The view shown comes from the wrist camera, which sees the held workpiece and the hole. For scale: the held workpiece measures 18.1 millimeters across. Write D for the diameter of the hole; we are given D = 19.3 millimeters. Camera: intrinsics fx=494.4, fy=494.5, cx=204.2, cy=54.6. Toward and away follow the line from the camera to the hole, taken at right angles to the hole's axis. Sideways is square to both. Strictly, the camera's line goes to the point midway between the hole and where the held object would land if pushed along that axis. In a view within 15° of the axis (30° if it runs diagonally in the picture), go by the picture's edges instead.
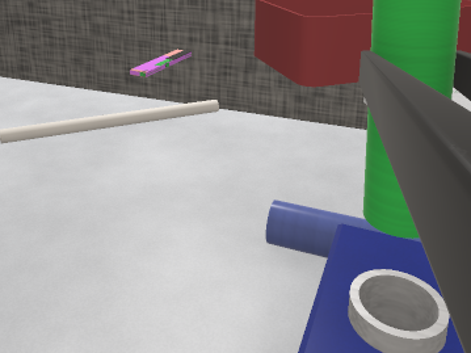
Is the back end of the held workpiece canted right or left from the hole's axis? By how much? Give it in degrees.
2° left
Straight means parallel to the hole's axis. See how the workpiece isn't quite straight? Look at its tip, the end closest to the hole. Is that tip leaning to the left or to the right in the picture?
Right
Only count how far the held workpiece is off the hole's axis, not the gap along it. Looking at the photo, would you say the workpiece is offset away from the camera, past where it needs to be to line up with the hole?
Yes
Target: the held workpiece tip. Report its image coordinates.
(400, 216)
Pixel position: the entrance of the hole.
(397, 301)
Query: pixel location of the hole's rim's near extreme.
(395, 328)
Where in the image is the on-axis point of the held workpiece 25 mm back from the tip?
(406, 124)
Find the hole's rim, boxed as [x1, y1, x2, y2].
[358, 274, 438, 331]
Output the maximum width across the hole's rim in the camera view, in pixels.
84
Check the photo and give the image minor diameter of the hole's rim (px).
50
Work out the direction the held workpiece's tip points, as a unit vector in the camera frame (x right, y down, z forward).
[0.04, 0.97, 0.26]
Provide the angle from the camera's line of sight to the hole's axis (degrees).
51
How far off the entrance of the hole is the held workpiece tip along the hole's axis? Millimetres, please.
22.3 mm
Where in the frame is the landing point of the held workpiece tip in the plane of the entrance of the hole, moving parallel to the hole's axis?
(392, 290)
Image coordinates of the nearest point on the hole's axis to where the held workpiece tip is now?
(406, 225)
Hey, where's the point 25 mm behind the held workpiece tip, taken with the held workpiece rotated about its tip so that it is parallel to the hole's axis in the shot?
(410, 124)
